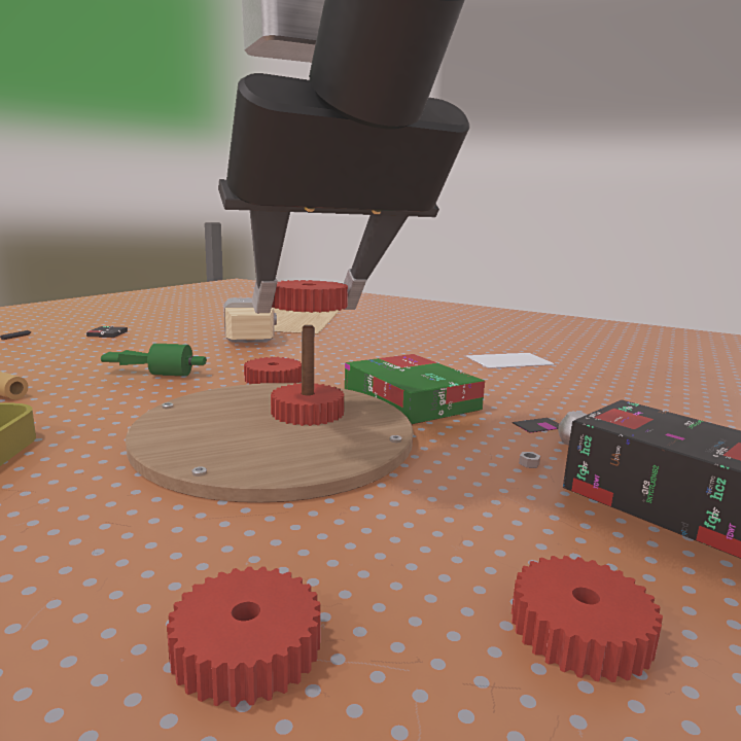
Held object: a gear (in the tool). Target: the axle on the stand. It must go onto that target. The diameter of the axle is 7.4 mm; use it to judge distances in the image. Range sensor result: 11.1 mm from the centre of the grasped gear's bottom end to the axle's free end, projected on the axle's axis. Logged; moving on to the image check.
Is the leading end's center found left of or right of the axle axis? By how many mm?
0.3 mm right
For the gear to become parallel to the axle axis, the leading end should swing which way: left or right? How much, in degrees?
0°
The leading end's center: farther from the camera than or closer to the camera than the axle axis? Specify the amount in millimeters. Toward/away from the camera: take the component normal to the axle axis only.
Unclear from this view: probably between 6.0 mm closer and 7.0 mm farther. I'd look again from closer, or from another side.
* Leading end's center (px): x=308, y=306
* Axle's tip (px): x=308, y=325
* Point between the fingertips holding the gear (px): x=305, y=305
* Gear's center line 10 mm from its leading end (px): x=309, y=288
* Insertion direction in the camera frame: [-0.04, 0.96, 0.28]
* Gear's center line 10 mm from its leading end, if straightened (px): x=309, y=288
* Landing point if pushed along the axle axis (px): x=308, y=325
